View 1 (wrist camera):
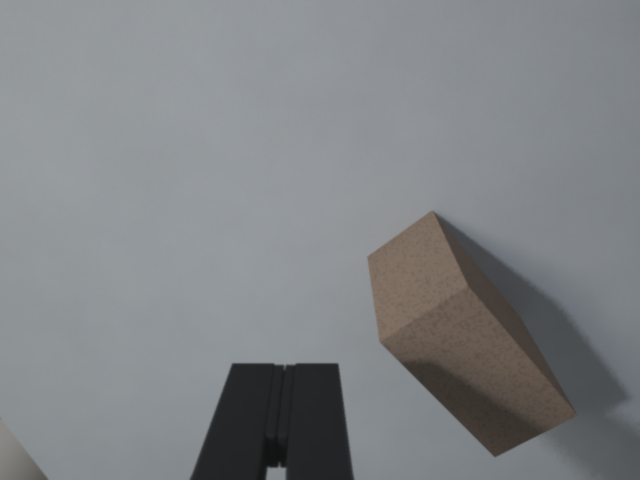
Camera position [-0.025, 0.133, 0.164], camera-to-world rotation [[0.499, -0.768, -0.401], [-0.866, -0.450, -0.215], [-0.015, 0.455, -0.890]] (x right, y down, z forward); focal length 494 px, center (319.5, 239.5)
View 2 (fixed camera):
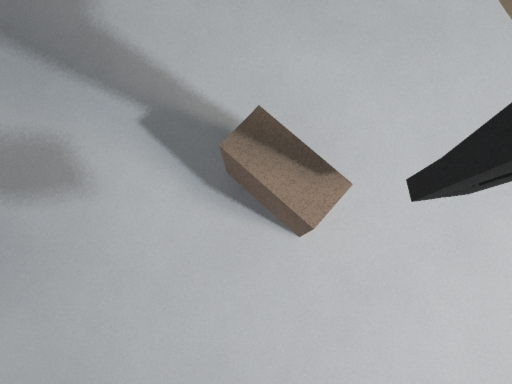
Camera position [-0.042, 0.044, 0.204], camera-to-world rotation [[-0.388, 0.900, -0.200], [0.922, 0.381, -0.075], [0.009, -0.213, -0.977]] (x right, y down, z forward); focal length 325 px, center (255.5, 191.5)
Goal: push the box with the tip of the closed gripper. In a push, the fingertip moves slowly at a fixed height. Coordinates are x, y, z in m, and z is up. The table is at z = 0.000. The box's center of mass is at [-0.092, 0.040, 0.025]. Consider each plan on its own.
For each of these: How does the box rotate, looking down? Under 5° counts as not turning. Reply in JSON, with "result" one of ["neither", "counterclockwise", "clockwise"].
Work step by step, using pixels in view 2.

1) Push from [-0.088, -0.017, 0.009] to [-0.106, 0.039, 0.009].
Center of mass: [281, 177]
Path: [192, 155] to [285, 163]
Looking along the push, its line passes 0.014 m left of the center of mass.
Pushing on the left turns it clockwise.
Answer: {"result": "clockwise"}

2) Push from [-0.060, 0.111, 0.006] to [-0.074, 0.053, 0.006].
Center of mass: [281, 177]
Path: [368, 279] to [287, 219]
Looking along the push, its line passes 0.014 m left of the center of mass.
Pushing on the left turns it clockwise.
Answer: {"result": "clockwise"}

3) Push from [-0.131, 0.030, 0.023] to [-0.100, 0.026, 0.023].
Center of mass: [281, 177]
Path: [289, 114] to [263, 156]
Looking along the push, its line passes 0.015 m right of the center of mass.
Pushing on the right turns it counterclockwise.
Answer: {"result": "counterclockwise"}

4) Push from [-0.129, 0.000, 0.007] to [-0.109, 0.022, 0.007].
Center of mass: [281, 177]
Path: [242, 111] to [262, 150]
Looking along the push, its line passes 0.001 m left of the center of mass.
That leaves almost no lever to turn it.
Answer: {"result": "neither"}
